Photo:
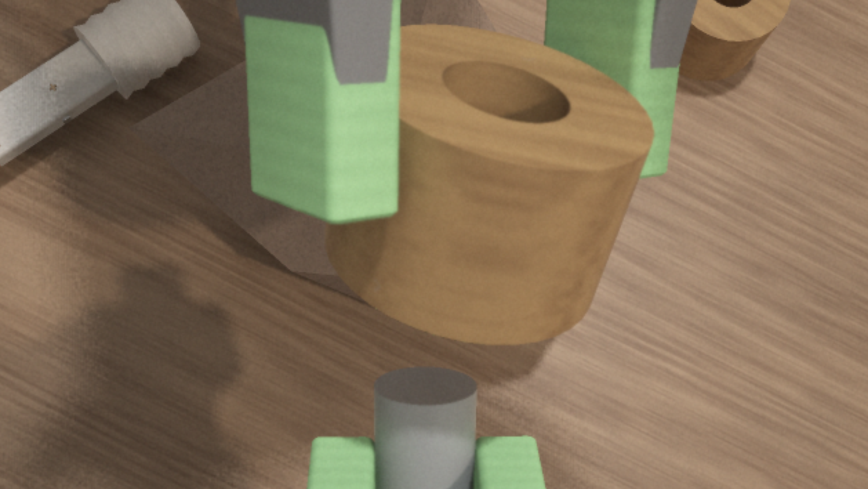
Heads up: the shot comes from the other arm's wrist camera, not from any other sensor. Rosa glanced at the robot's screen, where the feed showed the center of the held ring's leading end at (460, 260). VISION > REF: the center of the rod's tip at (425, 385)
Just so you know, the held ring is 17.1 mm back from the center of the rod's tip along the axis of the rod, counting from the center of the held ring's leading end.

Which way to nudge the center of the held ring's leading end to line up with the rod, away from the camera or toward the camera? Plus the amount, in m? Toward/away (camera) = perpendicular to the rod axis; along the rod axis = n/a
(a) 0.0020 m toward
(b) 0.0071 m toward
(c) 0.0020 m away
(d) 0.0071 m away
c

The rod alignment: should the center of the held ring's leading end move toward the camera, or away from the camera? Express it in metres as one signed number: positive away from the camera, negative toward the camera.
0.0020

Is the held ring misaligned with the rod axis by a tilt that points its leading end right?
No

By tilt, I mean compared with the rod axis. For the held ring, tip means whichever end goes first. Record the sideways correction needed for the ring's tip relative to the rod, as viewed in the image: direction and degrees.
Right, 12°

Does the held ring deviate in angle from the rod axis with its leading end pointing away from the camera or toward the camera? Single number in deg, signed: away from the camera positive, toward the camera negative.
18

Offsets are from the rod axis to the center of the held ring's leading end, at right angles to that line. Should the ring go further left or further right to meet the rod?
left

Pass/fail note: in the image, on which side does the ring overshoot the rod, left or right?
Right

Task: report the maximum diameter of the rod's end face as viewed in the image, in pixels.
103 px

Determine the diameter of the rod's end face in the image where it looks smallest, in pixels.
38 px

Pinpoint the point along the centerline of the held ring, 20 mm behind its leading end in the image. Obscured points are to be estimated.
(502, 107)

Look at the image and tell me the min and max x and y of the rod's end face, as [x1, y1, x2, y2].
[374, 366, 477, 405]

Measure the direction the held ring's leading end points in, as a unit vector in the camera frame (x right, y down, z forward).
[-0.23, 0.74, 0.63]

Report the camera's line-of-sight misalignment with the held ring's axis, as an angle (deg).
58°

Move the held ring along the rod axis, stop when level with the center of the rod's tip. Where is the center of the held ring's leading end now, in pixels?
(457, 391)
